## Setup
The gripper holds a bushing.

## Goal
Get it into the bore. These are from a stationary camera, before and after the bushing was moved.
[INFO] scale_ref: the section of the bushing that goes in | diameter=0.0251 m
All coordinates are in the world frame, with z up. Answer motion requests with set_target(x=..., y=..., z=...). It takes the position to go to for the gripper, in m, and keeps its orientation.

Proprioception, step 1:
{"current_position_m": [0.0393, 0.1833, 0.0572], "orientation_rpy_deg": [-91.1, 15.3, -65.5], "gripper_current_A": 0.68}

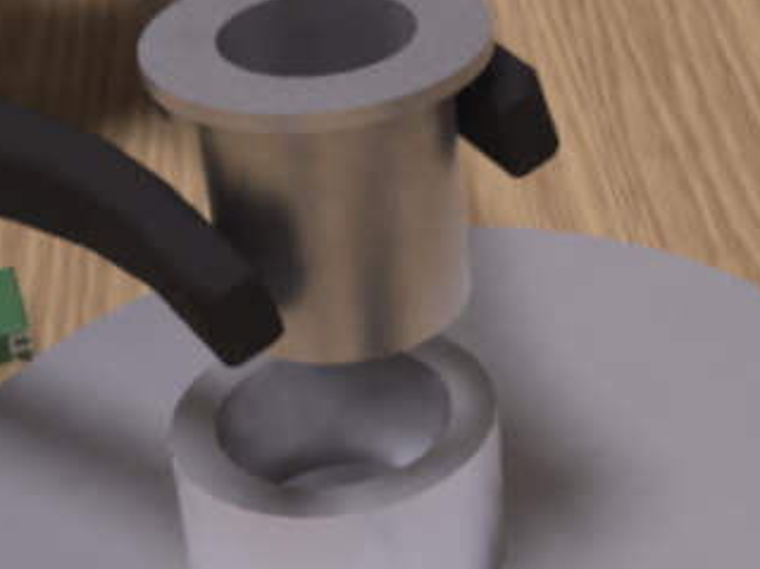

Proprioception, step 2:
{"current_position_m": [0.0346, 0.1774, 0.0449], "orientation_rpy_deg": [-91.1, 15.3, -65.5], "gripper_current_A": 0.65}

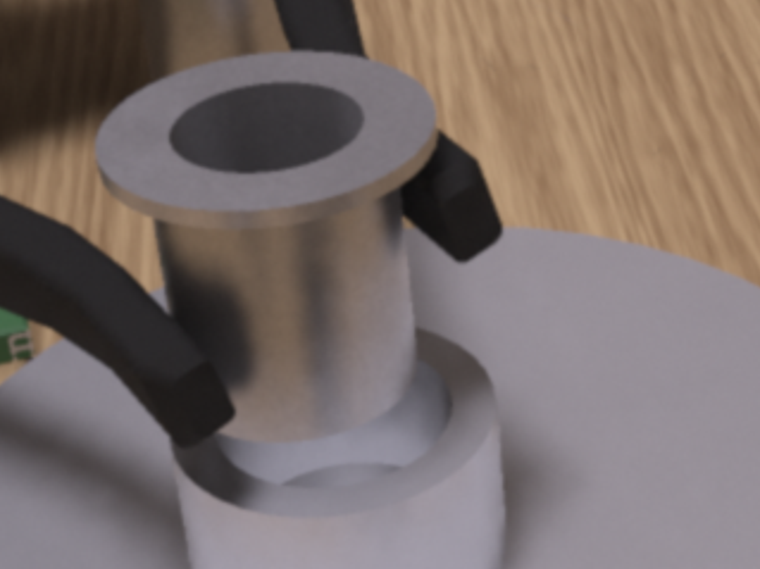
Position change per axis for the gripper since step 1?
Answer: [-0.0047, -0.0059, -0.0123]
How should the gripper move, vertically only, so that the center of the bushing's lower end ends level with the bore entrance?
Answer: set_target(x=0.0346, y=0.1774, z=0.0398)
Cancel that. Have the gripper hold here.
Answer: set_target(x=0.0346, y=0.1774, z=0.0449)
